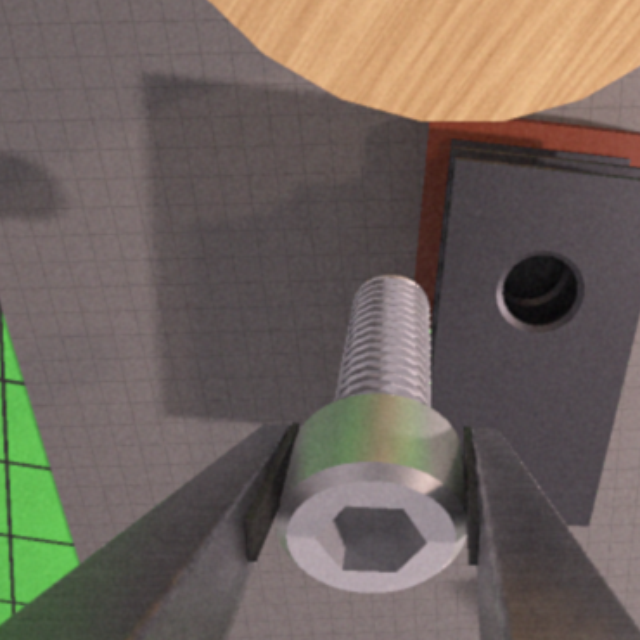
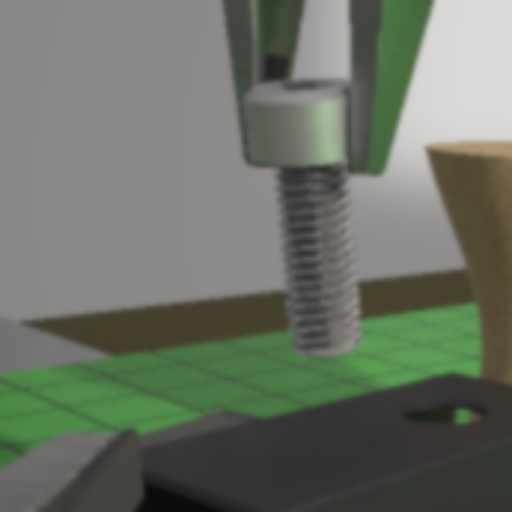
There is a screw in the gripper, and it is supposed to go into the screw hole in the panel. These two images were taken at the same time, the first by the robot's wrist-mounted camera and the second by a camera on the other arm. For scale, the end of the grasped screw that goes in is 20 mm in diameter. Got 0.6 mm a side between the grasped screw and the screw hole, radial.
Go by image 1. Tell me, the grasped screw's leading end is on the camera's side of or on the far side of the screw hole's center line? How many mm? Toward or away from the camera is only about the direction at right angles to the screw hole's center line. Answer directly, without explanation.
6.2 mm to the camera's side
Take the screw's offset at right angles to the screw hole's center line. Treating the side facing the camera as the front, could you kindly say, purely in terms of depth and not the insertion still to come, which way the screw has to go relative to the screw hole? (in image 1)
Toward the back
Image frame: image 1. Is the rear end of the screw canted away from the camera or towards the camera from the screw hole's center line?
away
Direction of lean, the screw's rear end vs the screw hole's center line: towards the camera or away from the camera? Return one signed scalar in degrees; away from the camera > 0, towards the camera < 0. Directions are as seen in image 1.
+9.5
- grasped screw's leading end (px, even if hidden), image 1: [390, 306]
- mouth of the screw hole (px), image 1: [540, 292]
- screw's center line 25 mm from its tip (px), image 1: [386, 364]
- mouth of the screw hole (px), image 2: [442, 410]
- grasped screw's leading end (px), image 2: [326, 345]
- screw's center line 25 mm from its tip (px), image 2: [319, 258]
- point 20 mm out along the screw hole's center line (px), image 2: [444, 334]
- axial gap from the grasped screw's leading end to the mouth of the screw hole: 11.2 mm
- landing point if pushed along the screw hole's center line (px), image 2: [326, 385]
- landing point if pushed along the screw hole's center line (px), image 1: [393, 291]
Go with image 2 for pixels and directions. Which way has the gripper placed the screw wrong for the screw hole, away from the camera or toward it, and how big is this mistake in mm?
Away from the camera, 26.3 mm.
